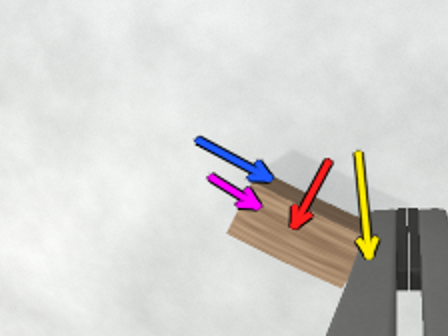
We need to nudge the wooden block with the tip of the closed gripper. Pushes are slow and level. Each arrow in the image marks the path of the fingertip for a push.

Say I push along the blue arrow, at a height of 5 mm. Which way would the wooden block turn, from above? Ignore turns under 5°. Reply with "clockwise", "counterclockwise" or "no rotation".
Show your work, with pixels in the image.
The push goes from (198, 140) to (268, 178).
In the image, it goes mostly right.
The center of mass is at (300, 229).
The push's line passes above the center of mass.
Pushing right, above the center of mass, turns it clockwise.
Answer: clockwise
